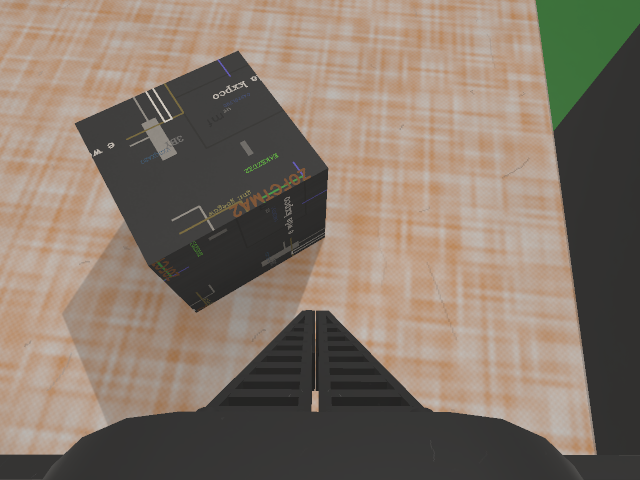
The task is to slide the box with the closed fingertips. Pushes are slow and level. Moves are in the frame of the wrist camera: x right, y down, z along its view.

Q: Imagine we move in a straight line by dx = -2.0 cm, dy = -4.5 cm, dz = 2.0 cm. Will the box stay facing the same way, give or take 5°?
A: No.

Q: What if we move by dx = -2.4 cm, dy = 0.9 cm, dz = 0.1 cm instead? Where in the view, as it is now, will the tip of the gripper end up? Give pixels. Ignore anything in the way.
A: (238, 355)

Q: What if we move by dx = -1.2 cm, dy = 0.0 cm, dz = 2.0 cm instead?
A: (280, 316)

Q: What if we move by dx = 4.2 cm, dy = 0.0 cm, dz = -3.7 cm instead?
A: (506, 362)

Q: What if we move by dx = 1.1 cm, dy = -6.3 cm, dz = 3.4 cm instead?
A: (344, 144)
